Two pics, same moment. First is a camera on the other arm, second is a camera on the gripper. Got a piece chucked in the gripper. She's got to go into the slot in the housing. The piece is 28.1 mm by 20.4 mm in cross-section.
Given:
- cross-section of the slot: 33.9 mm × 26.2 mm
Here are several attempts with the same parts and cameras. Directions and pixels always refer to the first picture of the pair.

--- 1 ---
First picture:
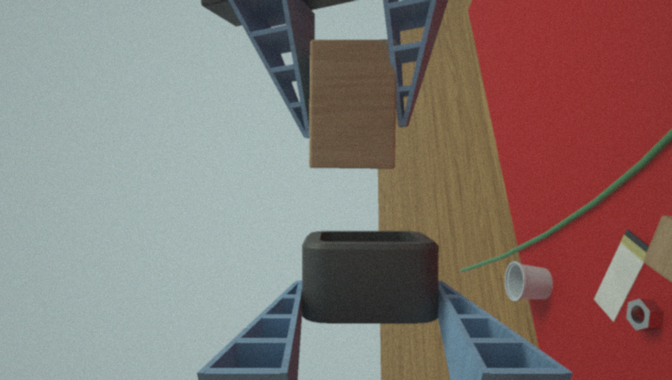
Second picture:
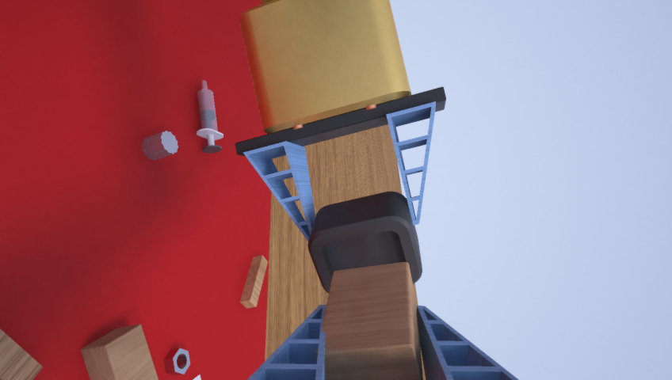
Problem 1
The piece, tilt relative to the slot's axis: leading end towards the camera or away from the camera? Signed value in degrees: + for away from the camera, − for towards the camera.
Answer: 1
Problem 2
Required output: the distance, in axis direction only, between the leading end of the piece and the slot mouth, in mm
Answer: 24.3

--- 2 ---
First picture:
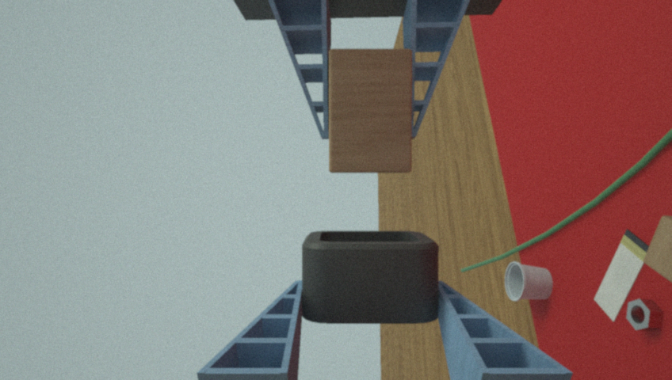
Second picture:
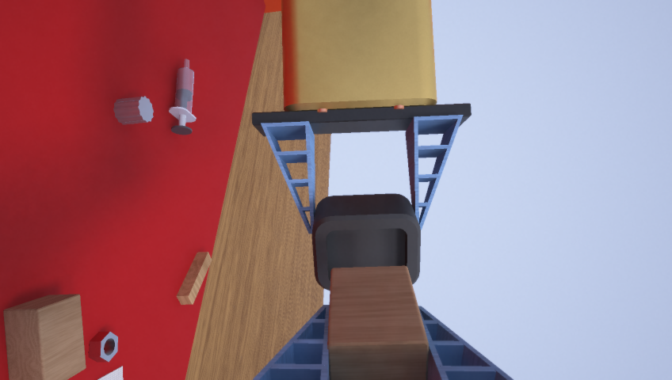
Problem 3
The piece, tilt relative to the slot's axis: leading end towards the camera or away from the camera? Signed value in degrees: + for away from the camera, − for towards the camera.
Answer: 0
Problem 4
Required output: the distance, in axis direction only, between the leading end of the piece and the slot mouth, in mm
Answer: 22.9
